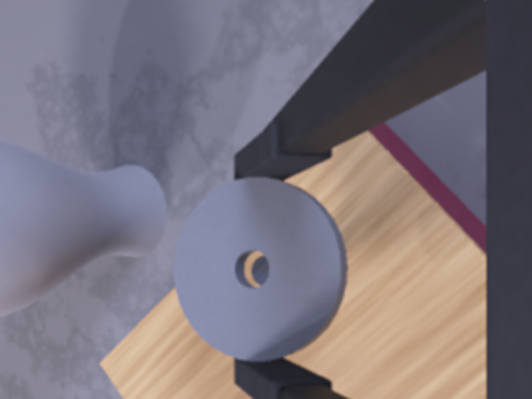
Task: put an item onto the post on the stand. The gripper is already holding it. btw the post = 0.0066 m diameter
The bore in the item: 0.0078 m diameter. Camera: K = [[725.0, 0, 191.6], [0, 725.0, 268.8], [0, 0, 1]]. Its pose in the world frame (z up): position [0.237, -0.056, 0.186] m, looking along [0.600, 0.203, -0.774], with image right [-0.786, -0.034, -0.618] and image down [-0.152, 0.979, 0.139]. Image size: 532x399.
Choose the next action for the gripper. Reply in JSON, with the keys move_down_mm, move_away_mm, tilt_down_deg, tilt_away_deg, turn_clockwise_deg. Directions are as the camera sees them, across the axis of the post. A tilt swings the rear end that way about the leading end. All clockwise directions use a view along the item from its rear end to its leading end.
{"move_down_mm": 0.3, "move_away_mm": -0.1, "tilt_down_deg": 0, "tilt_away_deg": 0, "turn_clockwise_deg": 0}

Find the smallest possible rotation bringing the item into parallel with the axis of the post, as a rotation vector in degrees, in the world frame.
[0, 0, 0]

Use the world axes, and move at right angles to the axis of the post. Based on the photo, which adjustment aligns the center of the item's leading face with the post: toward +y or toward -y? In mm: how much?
0 mm

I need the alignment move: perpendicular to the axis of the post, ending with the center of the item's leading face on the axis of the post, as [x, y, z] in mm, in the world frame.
[-0.2, 0.3, 0.0]
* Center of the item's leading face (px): (261, 269)
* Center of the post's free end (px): (265, 270)
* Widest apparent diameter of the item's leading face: 179 px
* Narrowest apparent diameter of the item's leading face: 163 px
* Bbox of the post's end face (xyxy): [251, 255, 280, 286]
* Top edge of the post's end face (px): (265, 255)
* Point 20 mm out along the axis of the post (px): (222, 271)
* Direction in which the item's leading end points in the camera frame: [0.50, 0.00, 0.87]
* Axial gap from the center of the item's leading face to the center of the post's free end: 2 mm
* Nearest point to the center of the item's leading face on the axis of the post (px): (261, 270)
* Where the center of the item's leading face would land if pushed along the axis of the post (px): (265, 269)
